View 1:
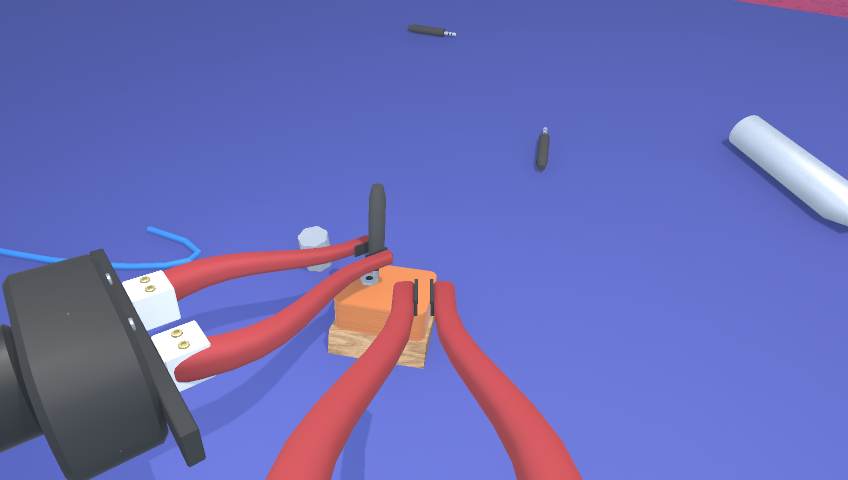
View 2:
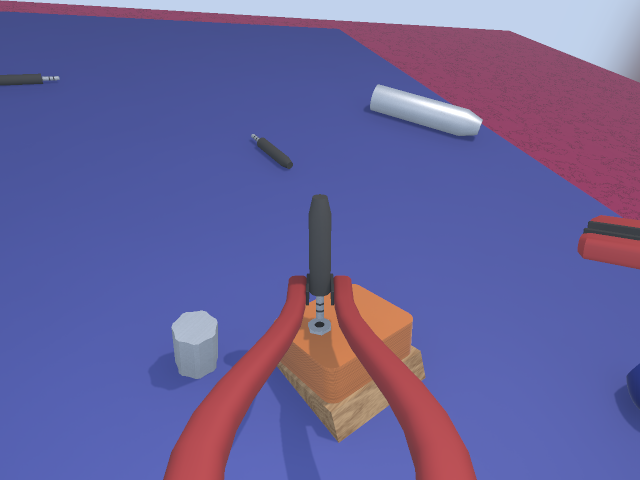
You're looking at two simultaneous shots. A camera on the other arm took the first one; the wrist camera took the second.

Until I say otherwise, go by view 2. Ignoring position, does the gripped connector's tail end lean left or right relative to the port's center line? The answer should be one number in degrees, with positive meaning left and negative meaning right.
-2
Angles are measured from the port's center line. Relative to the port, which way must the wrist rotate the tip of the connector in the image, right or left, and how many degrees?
Right, 2 degrees
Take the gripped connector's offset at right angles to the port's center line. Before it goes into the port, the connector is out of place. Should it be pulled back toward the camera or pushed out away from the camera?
Pulled back
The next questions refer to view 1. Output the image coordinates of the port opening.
(369, 278)
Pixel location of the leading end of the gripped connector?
(375, 275)
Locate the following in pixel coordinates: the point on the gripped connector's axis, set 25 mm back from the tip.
(376, 237)
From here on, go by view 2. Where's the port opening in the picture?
(319, 324)
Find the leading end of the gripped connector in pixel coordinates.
(320, 318)
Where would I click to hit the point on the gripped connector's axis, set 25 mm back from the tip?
(320, 267)
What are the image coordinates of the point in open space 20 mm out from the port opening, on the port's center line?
(317, 284)
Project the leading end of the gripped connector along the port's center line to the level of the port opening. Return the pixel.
(320, 318)
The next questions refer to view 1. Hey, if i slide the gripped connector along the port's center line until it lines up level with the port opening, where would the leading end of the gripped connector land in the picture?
(375, 275)
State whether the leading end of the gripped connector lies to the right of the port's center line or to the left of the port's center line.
Right
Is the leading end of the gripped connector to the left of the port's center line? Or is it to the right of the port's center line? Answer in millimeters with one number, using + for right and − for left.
3.6
